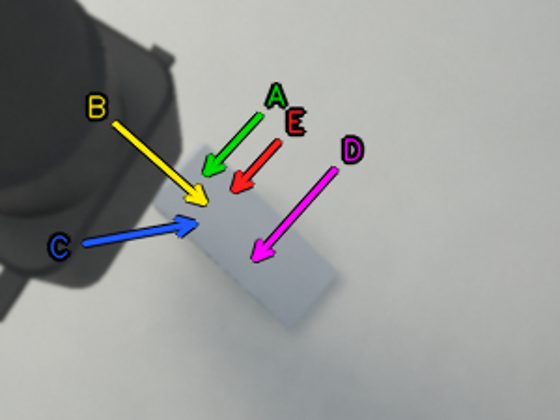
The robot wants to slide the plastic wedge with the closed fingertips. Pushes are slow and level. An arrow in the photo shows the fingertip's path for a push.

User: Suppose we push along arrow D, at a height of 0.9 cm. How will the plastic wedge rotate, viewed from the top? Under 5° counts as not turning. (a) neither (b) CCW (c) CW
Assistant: c
